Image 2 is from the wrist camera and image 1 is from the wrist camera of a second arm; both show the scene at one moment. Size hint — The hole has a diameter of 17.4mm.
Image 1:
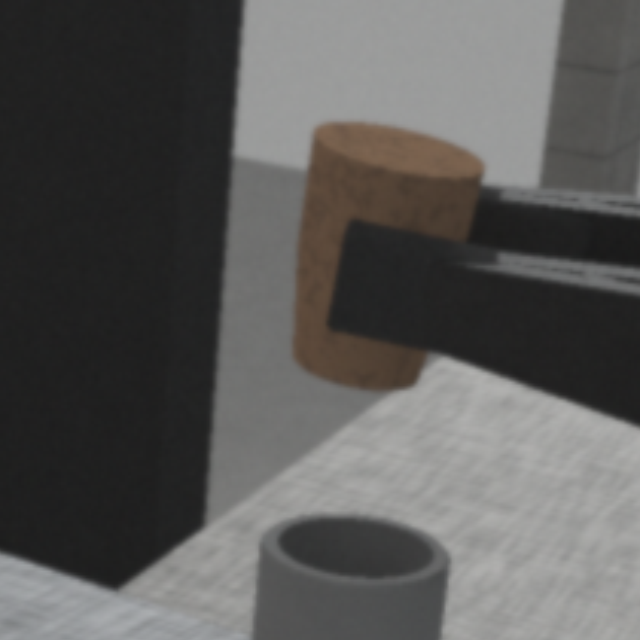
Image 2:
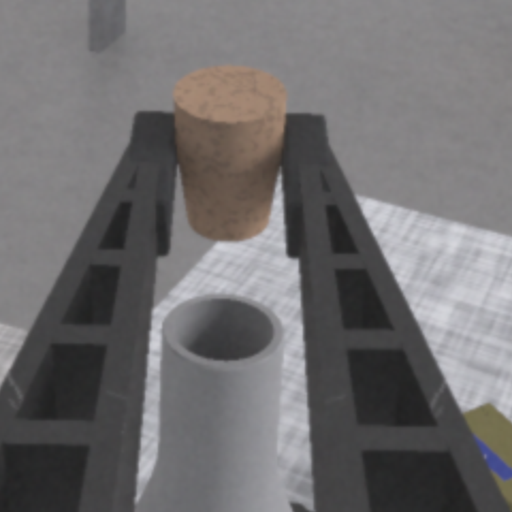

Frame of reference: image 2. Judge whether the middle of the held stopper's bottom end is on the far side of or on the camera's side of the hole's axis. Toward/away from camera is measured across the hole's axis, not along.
Far side

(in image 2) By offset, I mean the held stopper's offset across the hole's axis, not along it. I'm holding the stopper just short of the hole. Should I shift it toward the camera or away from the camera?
I should shift it toward the camera.

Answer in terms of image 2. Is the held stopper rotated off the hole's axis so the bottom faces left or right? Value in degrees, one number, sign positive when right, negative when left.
1.6

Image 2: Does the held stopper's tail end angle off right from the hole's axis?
No

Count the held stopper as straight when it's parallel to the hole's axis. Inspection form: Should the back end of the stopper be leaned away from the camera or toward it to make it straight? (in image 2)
The back end should be leaned 5.5° away from the camera.

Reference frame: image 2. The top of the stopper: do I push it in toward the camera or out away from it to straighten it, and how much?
Out away from the camera, 5.5 degrees
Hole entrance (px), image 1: [356, 547]
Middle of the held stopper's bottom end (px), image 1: [355, 366]
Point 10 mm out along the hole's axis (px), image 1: [365, 462]
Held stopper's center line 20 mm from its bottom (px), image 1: [392, 185]
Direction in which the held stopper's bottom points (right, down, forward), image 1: [-0.21, 0.87, 0.44]
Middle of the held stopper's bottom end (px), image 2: [228, 216]
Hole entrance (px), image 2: [223, 328]
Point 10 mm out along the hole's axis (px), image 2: [225, 278]
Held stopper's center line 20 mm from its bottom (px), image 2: [229, 113]
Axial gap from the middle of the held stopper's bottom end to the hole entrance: 20.6 mm
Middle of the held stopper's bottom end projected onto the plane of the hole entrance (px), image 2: [223, 321]
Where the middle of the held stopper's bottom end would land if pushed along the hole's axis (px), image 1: [337, 545]
